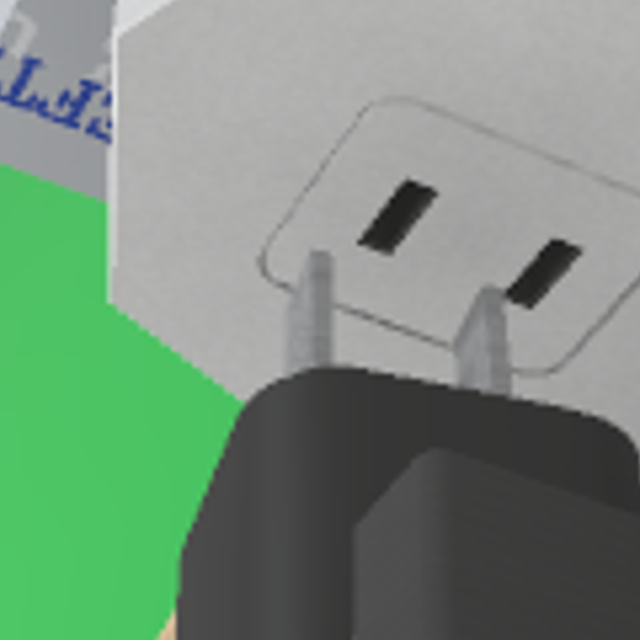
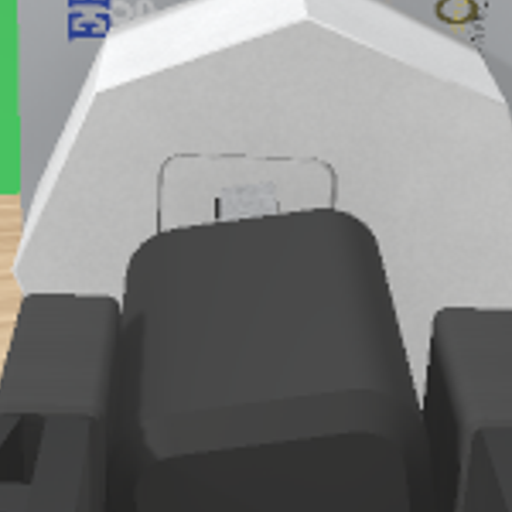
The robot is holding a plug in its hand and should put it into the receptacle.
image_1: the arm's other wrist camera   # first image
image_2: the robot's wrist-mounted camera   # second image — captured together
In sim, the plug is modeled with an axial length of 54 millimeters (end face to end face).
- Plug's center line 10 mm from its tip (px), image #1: [399, 400]
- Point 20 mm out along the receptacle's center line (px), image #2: [246, 338]
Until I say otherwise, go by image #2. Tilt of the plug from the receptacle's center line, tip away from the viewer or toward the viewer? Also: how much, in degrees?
1° toward
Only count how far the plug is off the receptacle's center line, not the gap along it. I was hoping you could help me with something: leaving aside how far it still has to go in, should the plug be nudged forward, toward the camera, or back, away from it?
back
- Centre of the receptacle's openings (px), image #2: [243, 255]
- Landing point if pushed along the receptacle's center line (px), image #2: [252, 204]
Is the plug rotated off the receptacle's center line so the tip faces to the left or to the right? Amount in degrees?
1° left
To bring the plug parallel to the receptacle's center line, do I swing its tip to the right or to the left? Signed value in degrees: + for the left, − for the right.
-1
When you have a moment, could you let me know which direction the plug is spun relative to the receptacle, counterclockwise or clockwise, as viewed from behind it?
Counterclockwise
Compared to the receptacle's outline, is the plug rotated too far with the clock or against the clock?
against
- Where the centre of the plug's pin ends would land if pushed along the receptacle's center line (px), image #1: [393, 207]
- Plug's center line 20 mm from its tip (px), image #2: [261, 327]
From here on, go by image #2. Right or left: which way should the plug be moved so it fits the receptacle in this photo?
left
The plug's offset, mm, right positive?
1.4 mm
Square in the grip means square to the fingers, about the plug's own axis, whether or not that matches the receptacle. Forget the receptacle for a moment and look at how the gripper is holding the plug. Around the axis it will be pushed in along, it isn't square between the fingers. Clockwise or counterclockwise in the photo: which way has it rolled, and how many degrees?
counterclockwise, 11 degrees
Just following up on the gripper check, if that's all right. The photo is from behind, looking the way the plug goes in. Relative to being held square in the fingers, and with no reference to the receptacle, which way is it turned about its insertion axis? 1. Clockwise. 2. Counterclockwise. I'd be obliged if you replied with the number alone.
2
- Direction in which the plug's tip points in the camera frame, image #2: [-0.03, -0.41, 0.91]
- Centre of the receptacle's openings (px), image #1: [471, 246]
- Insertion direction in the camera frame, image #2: [-0.01, -0.38, 0.92]
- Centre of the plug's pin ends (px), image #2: [254, 236]
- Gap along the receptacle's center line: 8.8 mm
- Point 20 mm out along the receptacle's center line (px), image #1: [480, 451]
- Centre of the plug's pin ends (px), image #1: [393, 294]
